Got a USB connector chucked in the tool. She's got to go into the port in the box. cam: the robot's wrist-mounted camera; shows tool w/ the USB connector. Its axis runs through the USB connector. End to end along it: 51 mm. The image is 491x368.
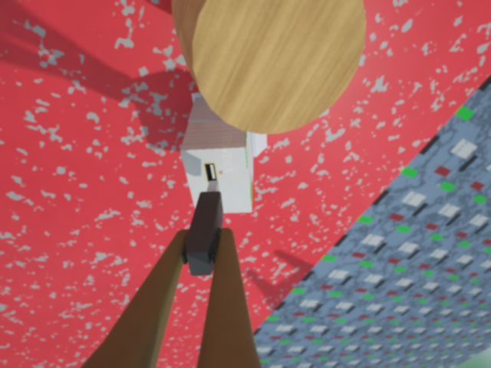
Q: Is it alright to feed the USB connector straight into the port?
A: Not yet. Swing the USB connector's back end 3° right and 11° to the far side, pivoting on its tip. Shift the USB connector 3.5 mm left. Then slide it straight in.
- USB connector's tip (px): (215, 190)
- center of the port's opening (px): (210, 172)
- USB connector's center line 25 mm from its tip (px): (208, 221)
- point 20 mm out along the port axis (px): (206, 199)
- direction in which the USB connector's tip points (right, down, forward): [0.03, -0.50, 0.86]
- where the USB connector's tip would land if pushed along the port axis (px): (217, 174)
